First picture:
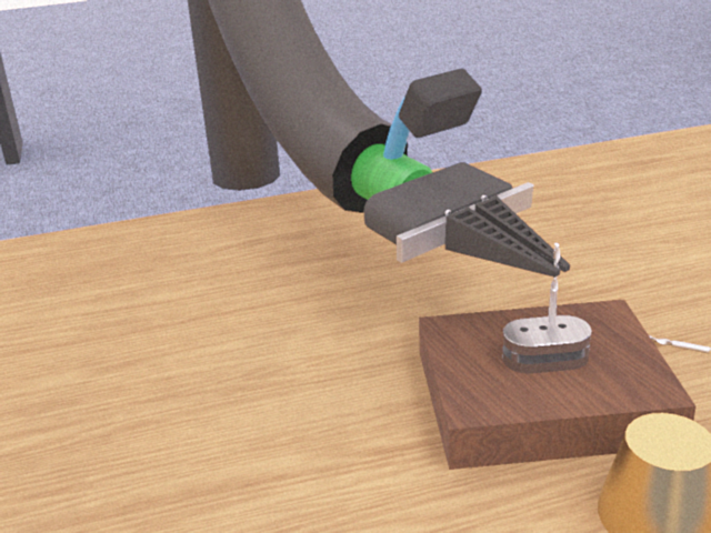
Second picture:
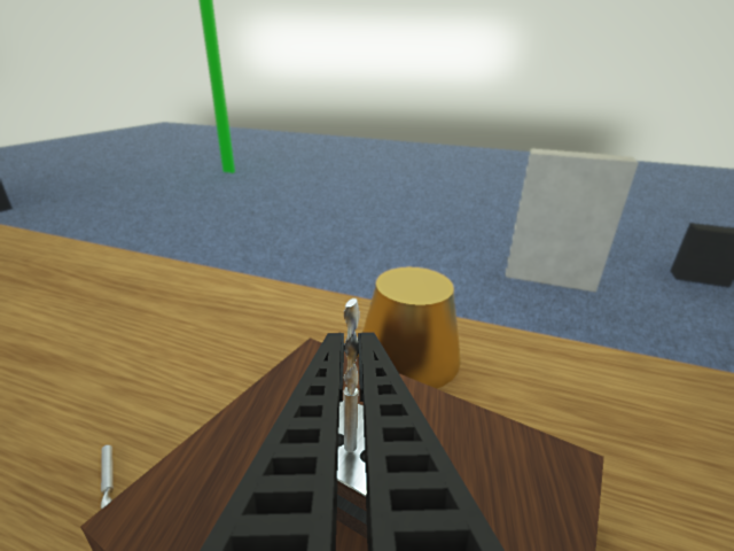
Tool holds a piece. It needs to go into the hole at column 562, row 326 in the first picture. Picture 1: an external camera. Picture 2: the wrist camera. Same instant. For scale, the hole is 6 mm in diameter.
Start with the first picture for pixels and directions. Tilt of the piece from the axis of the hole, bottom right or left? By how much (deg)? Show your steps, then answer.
Bottom at (551, 322)
50 mm back along its center line: (556, 255)
If it were straight, that would be at (556, 255)
The difference has a component of 0.1 px right
At about 1.63 px/mm, that's 0.1 / 1.63 = 0.1 mm
Its rear end leans asin(0.1 / 50) = 0° that way
So: 0°
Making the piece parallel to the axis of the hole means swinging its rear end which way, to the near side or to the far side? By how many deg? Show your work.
If it were straight, the piece would be seen about 57° from end-on
It's seen about 57° from end-on
Its rear end leans 57 - 57 = 0°
So: 0°
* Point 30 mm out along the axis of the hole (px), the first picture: (565, 286)
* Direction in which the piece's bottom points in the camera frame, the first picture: [0.05, 0.87, 0.49]
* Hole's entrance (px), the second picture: (337, 440)
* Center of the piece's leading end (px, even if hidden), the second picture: (350, 447)
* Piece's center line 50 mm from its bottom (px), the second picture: (351, 325)
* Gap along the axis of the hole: 2.4 mm
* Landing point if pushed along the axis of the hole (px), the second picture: (350, 452)
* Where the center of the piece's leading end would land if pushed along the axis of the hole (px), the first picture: (551, 325)
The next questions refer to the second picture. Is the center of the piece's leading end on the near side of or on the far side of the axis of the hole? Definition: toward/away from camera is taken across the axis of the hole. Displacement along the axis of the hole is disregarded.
Near side
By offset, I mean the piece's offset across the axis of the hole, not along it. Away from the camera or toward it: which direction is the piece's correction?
Away from the camera.
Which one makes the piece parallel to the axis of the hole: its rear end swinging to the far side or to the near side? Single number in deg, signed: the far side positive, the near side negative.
0
